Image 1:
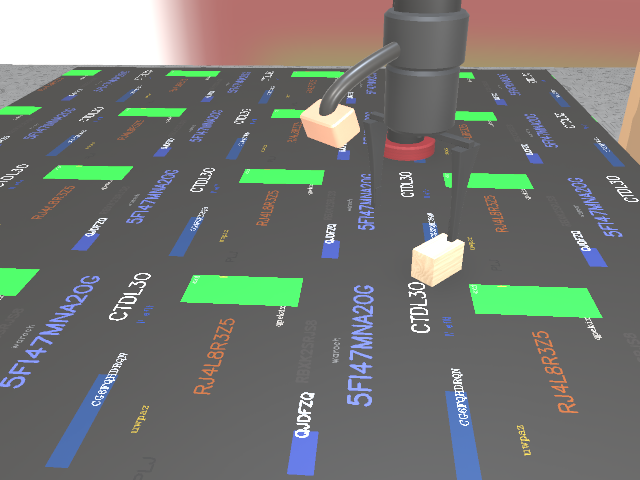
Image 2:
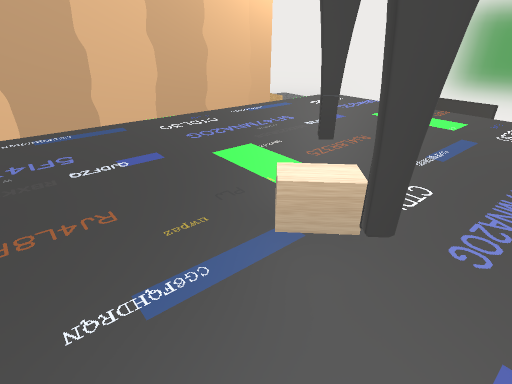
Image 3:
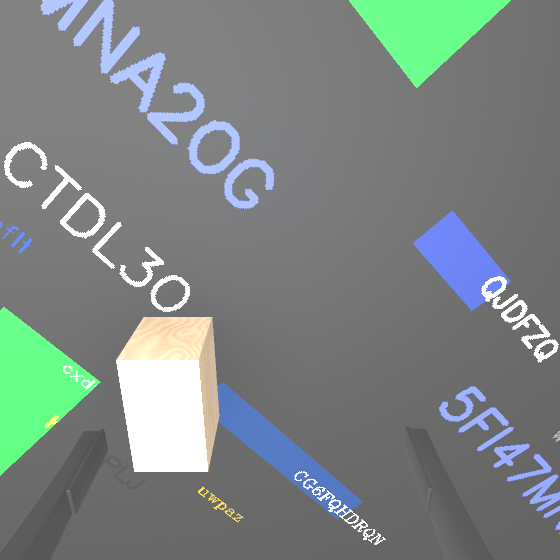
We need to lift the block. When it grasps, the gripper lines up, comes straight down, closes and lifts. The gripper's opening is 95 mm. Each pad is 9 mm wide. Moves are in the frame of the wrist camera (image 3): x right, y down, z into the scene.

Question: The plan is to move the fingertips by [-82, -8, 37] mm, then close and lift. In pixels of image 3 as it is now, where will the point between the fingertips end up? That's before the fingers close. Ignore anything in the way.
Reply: [55, 384]

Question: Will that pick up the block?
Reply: No

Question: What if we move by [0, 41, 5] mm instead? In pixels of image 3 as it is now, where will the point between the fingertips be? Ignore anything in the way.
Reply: [255, 557]

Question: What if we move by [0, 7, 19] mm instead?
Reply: [257, 440]

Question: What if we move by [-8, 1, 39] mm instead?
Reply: [239, 408]

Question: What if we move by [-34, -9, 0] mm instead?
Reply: [149, 409]
